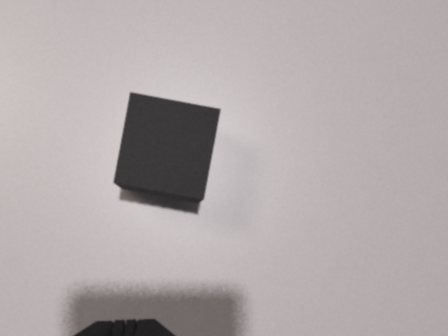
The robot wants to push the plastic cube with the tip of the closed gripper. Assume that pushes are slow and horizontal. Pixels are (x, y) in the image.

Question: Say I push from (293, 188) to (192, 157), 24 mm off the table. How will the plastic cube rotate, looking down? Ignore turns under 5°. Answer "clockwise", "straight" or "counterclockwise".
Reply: straight
